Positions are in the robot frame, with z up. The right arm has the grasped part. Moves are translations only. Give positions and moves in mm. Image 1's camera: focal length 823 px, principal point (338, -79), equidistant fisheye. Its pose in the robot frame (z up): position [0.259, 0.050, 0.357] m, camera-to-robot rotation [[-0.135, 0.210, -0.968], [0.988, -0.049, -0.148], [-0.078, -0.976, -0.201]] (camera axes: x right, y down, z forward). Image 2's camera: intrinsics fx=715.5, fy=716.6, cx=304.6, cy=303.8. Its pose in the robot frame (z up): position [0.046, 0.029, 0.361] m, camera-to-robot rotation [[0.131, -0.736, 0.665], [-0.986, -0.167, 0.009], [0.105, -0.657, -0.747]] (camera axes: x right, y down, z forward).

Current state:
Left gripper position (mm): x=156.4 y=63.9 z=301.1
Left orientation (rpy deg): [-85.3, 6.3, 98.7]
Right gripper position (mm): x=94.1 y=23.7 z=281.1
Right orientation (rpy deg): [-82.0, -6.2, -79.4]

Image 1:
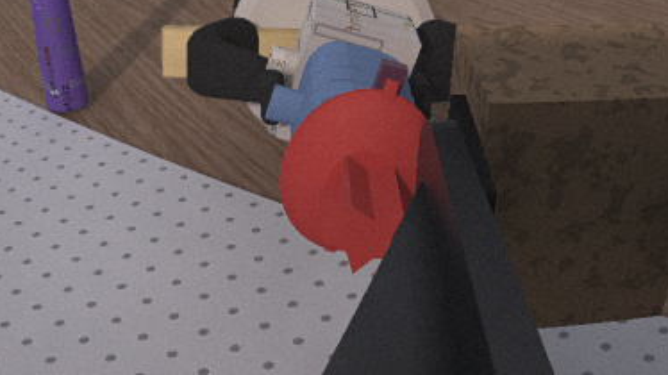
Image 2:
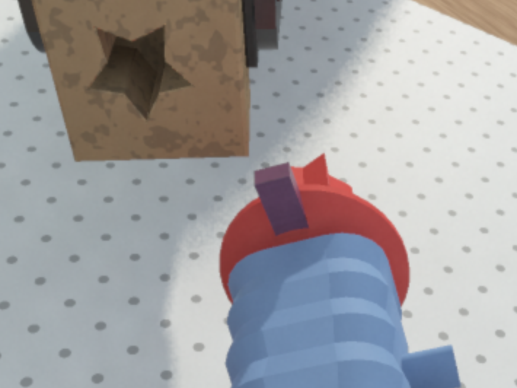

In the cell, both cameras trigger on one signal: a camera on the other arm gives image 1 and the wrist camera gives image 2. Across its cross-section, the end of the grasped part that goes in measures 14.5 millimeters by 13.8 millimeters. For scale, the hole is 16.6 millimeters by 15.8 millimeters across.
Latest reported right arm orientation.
[-82.0, -6.2, -79.4]
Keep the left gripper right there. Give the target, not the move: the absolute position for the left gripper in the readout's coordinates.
x=156.4 y=63.9 z=301.1
